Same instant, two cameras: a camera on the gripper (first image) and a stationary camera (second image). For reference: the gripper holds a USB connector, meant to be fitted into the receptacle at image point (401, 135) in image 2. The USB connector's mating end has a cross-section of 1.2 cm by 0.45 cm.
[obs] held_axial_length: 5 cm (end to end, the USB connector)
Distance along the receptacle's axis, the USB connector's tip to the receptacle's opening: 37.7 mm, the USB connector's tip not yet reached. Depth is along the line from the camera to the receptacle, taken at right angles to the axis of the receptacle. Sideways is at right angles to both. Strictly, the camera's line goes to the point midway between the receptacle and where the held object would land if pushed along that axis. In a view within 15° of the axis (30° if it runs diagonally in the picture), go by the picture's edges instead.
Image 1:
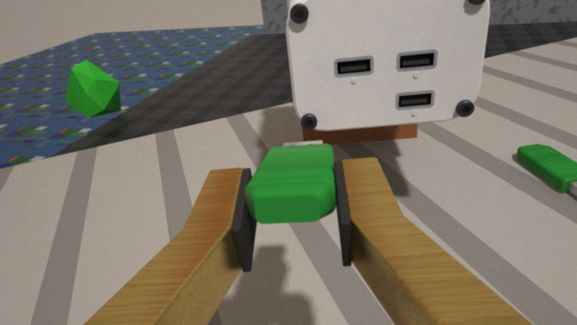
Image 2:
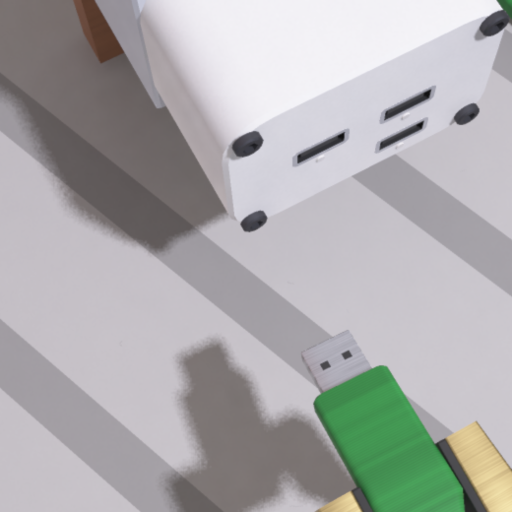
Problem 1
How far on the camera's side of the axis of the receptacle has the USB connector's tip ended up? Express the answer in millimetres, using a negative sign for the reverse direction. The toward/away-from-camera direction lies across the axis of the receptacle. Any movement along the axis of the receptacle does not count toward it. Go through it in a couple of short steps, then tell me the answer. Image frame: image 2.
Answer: Image 2: tip at x=325, y=345, receptacle at x=401, y=135
Image 1: tip at x=303, y=148, receptacle at x=414, y=100
Let g be the gap along the axis, d the offset away from image 2's camera, and s the offset to the right in image 2
s ≈ -40.5 mm
In image 2 it looks 29.6 mm out along the axis: 0.94 g + 0.35 d + 0.03 s = 29.6
In image 1 it looks -6.3 mm out along the axis: 0.43 g + 0.86 d + 0.28 s = -6.3
Solving: g = 37.6 mm, d = -12.9 mm
Answer: 12.9

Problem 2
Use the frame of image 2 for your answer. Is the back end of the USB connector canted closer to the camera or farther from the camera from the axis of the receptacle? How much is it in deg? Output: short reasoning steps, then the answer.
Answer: If it were straight, the USB connector would be seen about 76° from end-on
It's seen about 62° from end-on
Its back end leans 76 - 62 = 14° closer to the camera, so its tip points farther from the camera
Answer: 14° closer

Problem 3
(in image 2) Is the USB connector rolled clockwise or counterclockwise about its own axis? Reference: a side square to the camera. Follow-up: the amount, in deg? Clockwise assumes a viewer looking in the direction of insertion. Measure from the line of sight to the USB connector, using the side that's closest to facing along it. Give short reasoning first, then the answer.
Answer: Across its tip, its midline runs from x=301, y=356 to x=349, y=333
Square to the camera, that would run from x=302, y=358 to x=348, y=331
So it's rolled about 10° clockwise
Answer: 10° clockwise

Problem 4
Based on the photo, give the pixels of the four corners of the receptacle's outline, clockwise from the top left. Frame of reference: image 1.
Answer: x=398, y=95, x=431, y=92, x=430, y=104, x=398, y=107

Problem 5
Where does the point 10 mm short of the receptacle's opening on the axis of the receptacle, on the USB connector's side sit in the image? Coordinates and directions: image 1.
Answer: x=421, y=110

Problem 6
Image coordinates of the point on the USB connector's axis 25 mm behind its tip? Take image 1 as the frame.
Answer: x=297, y=171

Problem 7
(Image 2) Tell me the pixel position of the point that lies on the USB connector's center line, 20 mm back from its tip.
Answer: x=367, y=416

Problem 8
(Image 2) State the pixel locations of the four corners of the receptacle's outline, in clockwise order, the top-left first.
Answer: x=380, y=141, x=424, y=119, x=422, y=129, x=378, y=150

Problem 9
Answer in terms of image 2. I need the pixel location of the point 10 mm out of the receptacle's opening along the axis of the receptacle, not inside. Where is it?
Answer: x=422, y=168

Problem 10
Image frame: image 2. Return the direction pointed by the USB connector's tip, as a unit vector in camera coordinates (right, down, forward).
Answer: [-0.43, -0.73, 0.53]

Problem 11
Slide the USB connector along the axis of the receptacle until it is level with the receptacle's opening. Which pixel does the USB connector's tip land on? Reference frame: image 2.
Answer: x=245, y=208

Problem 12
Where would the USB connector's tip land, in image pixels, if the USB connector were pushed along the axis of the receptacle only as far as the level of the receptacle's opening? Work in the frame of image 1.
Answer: x=303, y=103
